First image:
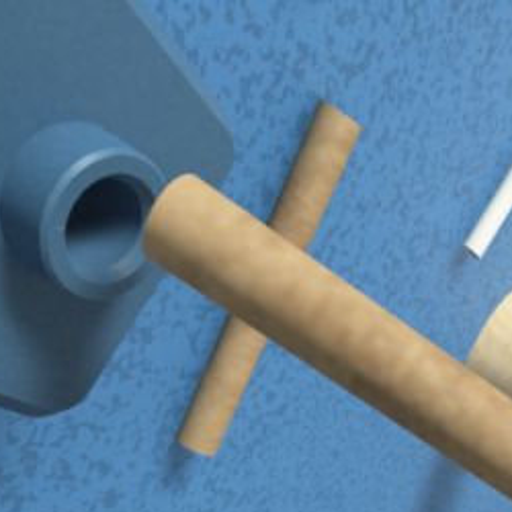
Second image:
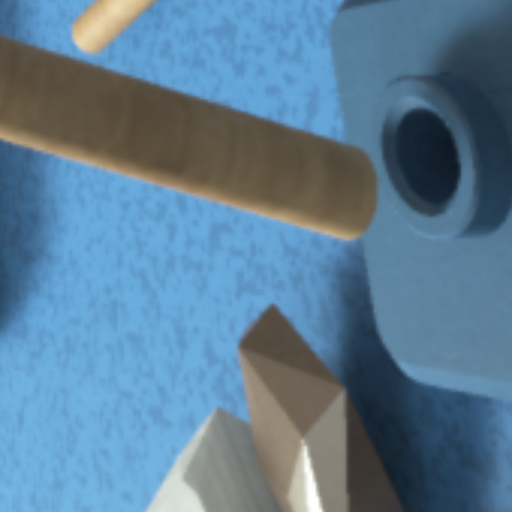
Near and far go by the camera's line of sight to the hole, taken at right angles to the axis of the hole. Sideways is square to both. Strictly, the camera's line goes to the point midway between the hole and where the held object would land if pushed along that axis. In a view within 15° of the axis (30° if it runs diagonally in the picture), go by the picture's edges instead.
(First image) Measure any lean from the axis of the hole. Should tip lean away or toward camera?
away
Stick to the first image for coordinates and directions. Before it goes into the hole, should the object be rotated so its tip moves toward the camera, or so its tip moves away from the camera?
It should be rotated so its tip moves away from the camera.
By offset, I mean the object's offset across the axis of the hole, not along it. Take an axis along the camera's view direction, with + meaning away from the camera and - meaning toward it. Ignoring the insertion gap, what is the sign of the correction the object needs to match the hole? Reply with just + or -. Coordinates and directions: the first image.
+
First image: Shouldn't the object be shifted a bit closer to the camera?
No
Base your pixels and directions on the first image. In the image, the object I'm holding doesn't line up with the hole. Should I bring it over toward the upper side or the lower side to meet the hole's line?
lower
